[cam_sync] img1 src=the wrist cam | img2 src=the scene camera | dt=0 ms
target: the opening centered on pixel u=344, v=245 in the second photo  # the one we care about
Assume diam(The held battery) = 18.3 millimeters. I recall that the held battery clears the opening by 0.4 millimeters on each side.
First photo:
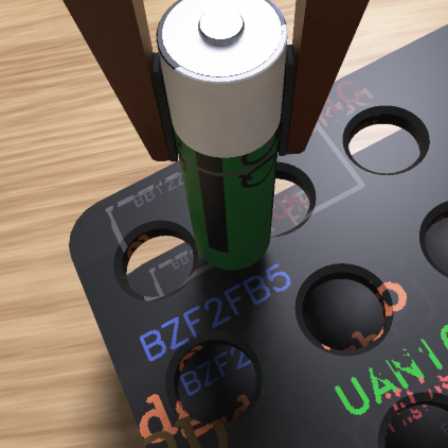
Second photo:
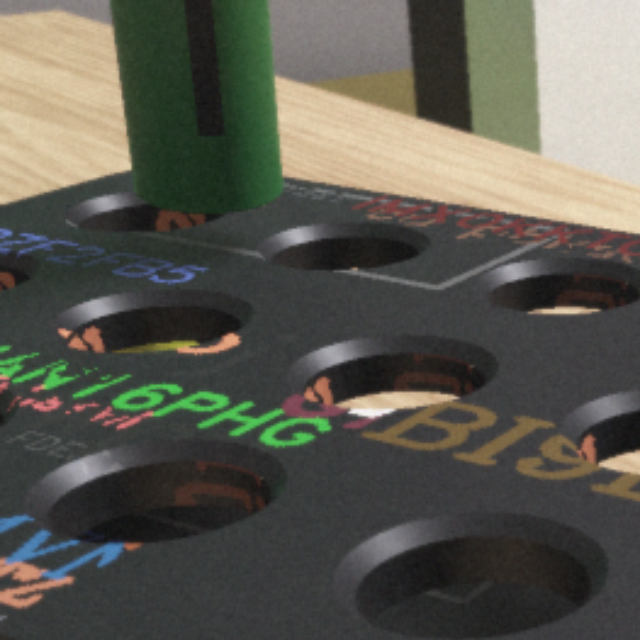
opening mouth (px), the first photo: (272, 198)
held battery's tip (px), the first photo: (232, 235)
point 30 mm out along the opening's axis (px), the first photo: (261, 129)
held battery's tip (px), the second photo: (210, 190)
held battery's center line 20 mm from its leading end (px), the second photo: (193, 32)
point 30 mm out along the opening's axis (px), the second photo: (318, 6)
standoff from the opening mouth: 7.1 mm
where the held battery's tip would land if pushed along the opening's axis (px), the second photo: (217, 243)
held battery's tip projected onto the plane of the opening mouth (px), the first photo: (236, 247)

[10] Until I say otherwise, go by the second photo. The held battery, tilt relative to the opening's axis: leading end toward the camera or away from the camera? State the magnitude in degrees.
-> away, 6°

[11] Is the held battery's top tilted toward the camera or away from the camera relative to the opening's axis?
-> toward

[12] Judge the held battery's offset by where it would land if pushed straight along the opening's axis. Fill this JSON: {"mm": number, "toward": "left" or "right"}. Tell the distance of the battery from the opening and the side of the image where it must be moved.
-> {"mm": 15.9, "toward": "right"}

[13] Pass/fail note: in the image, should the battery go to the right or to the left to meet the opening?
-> To the right
